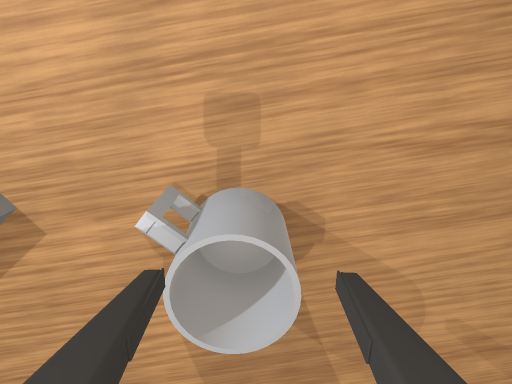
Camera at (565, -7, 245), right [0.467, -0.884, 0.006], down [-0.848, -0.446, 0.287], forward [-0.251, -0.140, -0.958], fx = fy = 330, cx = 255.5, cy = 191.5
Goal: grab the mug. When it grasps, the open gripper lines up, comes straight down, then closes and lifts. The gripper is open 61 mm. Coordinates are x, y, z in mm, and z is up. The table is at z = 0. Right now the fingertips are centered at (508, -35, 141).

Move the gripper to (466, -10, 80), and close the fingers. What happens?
It's held firmly, and lifts cleanly.

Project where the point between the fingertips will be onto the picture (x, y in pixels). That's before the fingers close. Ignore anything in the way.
(176, 260)

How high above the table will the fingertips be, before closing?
80 mm

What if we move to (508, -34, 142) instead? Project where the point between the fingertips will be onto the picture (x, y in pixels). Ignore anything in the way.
(247, 277)
